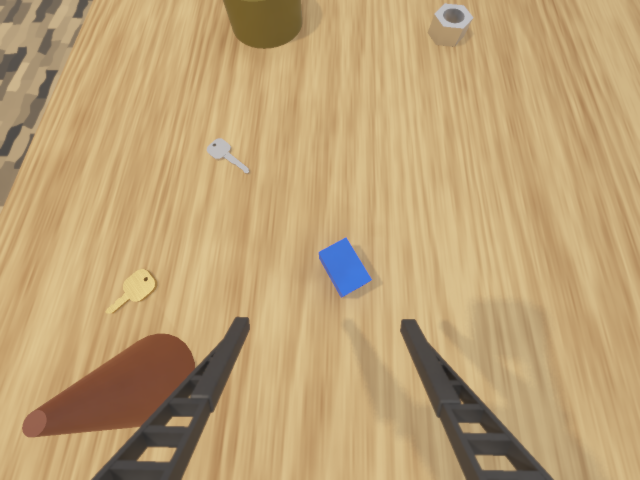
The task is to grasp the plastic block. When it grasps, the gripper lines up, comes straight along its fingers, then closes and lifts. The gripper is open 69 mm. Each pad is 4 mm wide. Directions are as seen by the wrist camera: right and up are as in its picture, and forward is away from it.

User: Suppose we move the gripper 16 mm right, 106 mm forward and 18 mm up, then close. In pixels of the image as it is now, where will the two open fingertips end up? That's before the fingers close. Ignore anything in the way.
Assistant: [302, 262] and [379, 263]

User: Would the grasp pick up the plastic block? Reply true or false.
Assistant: true
